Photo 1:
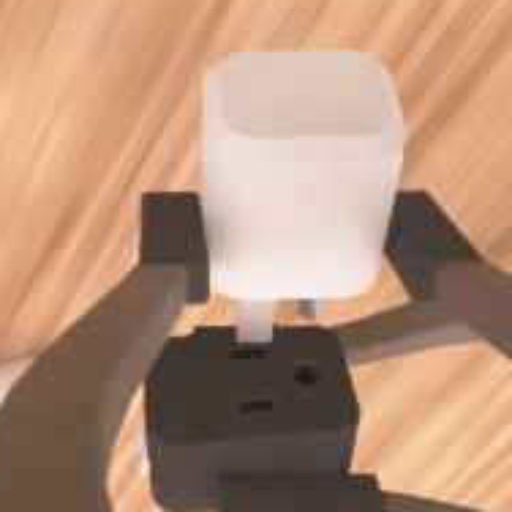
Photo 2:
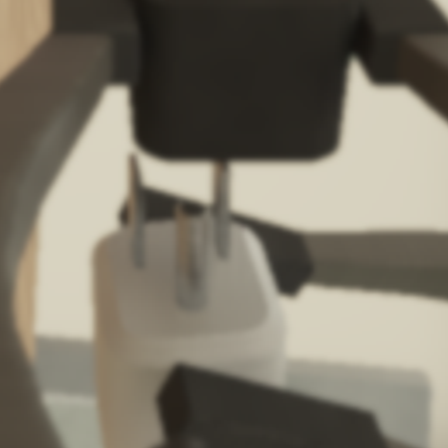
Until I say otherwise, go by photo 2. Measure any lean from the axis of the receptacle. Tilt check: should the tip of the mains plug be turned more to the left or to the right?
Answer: right
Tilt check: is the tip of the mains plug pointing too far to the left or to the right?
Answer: left
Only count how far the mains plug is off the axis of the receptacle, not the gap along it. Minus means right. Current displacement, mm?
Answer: 4.2 mm
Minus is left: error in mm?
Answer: -4.2 mm
